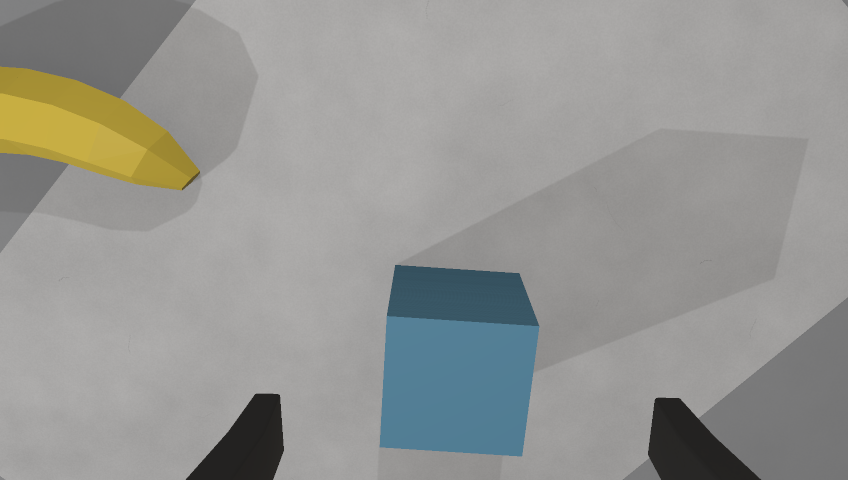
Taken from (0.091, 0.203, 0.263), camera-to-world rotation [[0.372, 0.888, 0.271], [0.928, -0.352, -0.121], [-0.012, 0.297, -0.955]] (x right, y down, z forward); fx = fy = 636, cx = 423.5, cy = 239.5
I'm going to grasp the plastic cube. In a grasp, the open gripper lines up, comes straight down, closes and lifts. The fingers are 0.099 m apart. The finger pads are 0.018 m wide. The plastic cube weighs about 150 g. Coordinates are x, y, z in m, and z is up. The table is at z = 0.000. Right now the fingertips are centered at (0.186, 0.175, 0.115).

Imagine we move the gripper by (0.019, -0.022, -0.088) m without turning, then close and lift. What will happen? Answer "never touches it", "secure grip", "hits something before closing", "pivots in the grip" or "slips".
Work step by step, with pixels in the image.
Open fingertips: (302, 355) and (542, 357)
Their height above the table: 0.026 m
Way in: clear.
The fingers overlap it by 0.028 m from their tips.
Width at the pads: 0.054 m
Once gripped, the pads press on it head-on.
Weight: about 150 g
Center of mass: (454, 354), 0.002 m horizontally from the middle of where it's gripped
The pads can hold that.
Answer: secure grip

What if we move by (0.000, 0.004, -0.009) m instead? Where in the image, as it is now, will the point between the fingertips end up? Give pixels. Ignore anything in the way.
(477, 403)

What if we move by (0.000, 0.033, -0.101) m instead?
(527, 259)

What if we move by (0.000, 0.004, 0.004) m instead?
(482, 428)

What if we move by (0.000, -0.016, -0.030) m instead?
(414, 386)
